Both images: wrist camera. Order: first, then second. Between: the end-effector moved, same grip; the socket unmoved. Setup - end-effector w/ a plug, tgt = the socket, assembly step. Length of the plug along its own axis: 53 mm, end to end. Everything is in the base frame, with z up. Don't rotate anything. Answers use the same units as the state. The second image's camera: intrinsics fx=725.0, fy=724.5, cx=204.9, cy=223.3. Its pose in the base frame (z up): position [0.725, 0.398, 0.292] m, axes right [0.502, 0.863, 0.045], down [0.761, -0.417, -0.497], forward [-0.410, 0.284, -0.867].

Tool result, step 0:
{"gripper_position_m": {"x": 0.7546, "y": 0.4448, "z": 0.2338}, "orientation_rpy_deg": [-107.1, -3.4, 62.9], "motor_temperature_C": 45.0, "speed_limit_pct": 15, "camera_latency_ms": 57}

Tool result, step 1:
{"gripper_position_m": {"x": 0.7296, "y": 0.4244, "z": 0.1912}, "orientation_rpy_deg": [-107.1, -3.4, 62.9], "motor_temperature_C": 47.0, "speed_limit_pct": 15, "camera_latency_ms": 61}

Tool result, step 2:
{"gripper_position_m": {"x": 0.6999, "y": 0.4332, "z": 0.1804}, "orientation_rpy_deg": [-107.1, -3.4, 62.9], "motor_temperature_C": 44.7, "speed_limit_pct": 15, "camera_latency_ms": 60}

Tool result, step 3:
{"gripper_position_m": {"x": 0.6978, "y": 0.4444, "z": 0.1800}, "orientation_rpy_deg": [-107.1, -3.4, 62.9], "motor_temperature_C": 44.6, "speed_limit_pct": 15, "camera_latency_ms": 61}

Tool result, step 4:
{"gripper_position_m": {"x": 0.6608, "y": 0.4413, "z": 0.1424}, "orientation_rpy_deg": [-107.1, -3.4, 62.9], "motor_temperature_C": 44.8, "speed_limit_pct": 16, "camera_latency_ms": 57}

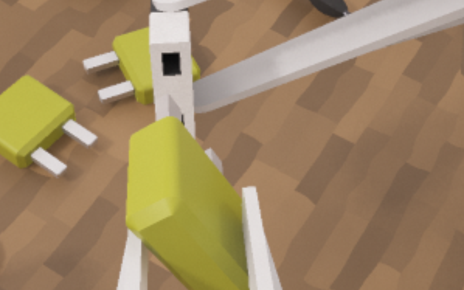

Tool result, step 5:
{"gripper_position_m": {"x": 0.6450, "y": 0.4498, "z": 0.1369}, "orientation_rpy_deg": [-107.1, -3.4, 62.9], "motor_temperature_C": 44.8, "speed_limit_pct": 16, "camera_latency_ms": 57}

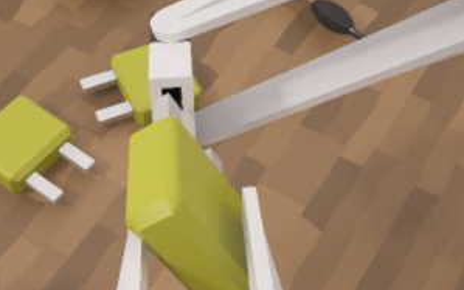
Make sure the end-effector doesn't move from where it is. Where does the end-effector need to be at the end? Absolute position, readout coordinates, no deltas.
{"x": 0.6450, "y": 0.4498, "z": 0.1369}
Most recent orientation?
[-107.1, -3.4, 62.9]
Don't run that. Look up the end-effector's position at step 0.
{"x": 0.7546, "y": 0.4448, "z": 0.2338}
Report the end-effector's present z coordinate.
0.1369 m
